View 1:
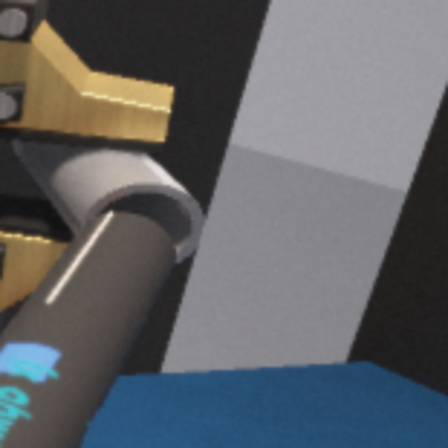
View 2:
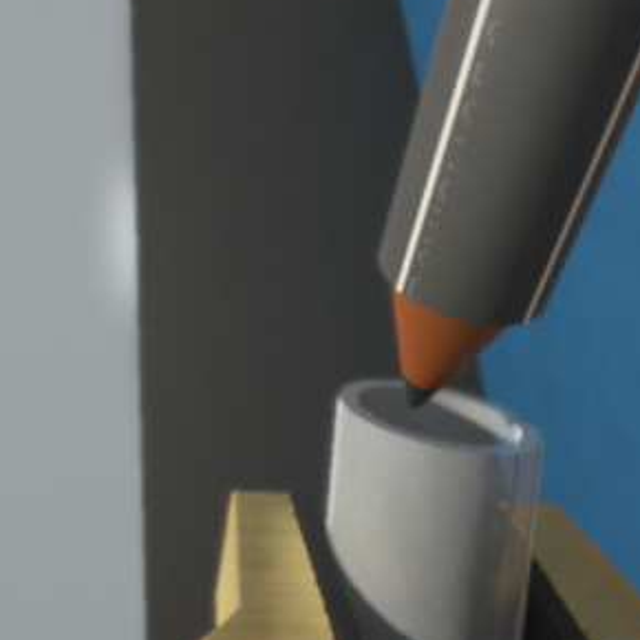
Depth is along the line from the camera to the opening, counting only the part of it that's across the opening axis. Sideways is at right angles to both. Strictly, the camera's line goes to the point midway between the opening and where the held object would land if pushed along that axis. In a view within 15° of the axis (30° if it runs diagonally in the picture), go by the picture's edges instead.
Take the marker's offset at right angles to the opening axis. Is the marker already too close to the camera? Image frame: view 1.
Yes
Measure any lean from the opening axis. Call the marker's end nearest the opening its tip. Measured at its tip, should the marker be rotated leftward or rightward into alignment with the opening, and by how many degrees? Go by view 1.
Leftward, 18°
